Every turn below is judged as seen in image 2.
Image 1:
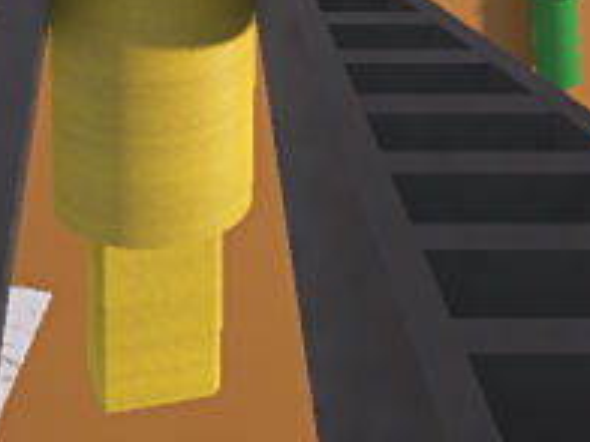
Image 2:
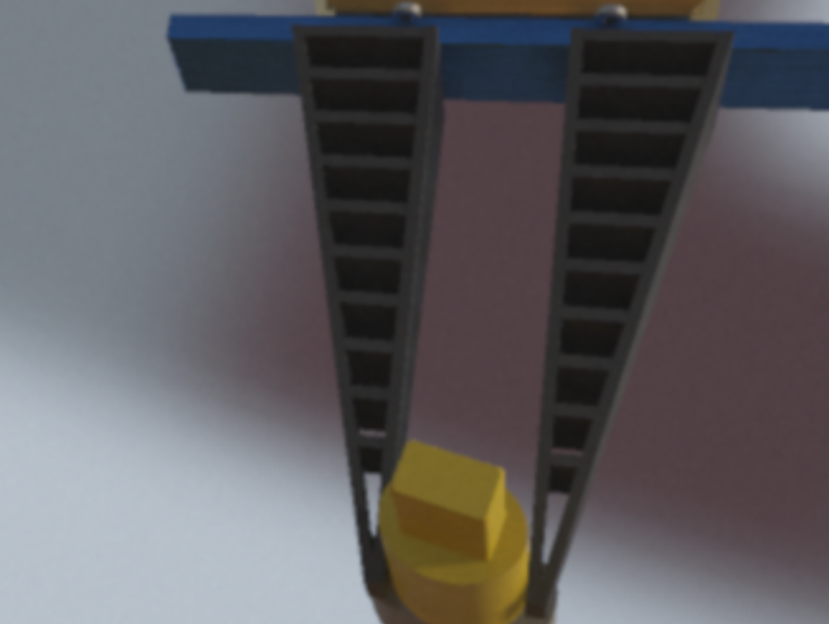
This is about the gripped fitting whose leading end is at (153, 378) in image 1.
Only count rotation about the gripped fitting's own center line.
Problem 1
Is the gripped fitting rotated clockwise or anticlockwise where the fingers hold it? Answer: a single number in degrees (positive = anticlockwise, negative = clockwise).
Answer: -13
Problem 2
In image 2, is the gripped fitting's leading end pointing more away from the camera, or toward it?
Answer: toward
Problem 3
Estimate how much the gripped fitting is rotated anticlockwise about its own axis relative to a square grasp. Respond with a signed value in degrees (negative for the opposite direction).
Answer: -13
